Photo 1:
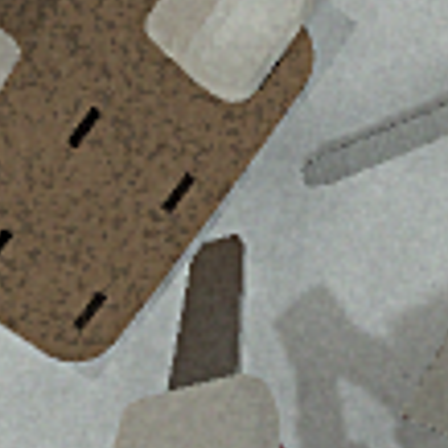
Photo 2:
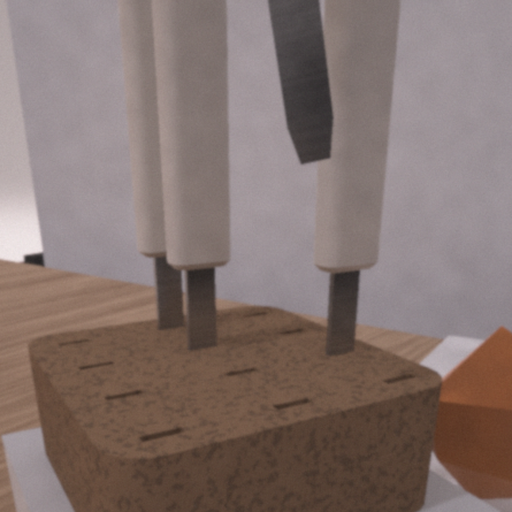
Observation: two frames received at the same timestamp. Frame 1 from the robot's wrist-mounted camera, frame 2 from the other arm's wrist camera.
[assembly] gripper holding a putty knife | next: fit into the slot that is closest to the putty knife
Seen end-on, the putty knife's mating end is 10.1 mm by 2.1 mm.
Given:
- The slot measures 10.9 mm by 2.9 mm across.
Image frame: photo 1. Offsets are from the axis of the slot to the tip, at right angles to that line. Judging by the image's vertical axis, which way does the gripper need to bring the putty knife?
Down
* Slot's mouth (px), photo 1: (178, 193)
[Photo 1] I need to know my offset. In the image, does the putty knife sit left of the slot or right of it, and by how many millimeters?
Right of it, 3 mm
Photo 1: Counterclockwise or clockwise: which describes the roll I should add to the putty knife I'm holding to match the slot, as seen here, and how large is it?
Counterclockwise, 36°.
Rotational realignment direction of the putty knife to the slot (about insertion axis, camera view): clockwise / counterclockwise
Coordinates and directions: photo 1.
counterclockwise
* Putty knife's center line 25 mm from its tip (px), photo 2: (298, 33)
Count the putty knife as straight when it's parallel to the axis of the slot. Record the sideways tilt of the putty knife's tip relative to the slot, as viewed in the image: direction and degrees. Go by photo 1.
Right, 9°
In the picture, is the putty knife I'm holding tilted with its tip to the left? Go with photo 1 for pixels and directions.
No
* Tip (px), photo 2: (315, 161)
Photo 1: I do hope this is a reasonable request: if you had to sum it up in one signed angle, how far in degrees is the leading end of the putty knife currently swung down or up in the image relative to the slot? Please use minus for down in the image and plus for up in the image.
+6°
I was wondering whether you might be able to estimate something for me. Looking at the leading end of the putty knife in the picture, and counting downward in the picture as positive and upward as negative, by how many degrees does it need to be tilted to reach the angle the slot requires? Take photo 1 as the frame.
+6°
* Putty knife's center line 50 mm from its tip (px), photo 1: (207, 356)
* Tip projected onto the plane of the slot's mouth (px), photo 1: (188, 181)
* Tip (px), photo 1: (220, 240)
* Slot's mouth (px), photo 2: (292, 403)
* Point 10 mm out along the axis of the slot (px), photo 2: (293, 368)
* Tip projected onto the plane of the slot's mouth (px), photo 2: (305, 401)
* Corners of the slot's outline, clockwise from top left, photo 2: (272, 406), (306, 398), (312, 401), (278, 409)
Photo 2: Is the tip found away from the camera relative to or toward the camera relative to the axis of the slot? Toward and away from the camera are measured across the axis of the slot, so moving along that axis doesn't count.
Away
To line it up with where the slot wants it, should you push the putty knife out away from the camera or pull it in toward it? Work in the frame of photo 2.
Pull in
